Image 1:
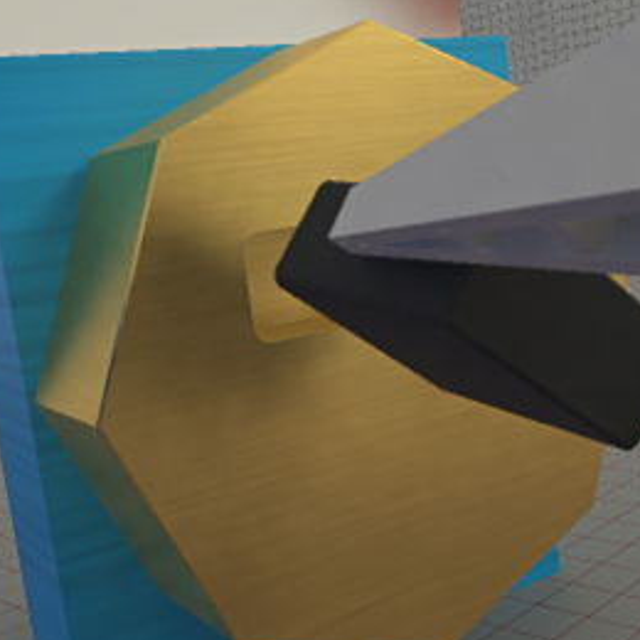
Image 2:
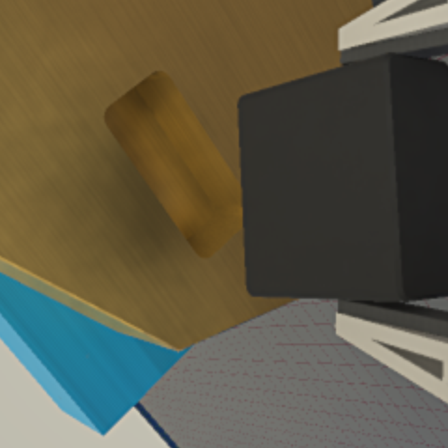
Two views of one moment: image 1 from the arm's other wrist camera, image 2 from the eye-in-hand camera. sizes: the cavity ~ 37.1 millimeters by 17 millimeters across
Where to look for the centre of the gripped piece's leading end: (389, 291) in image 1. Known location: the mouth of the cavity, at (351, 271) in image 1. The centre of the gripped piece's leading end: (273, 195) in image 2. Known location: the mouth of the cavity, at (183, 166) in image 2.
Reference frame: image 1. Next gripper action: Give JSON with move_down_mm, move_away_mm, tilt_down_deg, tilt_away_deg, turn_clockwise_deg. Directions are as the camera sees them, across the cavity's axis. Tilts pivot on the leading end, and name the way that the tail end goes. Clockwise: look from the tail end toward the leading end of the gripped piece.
{"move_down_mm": -2.8, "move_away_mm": 8.1, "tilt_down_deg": -6, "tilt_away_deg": -2, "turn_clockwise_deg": -38}

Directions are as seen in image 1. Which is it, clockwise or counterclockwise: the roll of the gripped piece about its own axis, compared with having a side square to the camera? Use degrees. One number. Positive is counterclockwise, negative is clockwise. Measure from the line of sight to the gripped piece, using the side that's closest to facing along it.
-18

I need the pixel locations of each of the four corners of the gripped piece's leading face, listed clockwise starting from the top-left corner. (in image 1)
(324, 180), (490, 303), (447, 390), (272, 278)

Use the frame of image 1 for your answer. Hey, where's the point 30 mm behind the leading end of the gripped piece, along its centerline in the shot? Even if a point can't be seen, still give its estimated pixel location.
(542, 325)

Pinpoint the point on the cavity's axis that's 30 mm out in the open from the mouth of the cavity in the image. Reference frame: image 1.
(469, 273)

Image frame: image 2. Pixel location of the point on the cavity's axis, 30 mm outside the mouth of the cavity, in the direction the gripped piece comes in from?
(268, 160)

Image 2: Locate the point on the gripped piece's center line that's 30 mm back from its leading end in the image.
(400, 179)

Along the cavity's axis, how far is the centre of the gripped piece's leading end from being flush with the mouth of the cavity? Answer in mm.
22.7 mm

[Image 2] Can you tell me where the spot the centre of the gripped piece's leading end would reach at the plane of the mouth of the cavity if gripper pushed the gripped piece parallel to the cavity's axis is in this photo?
(210, 195)

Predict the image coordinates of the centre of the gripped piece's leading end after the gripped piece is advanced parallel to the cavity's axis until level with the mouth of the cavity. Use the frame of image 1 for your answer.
(307, 288)

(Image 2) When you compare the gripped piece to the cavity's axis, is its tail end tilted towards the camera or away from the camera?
away

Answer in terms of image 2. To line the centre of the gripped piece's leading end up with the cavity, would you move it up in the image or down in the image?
up
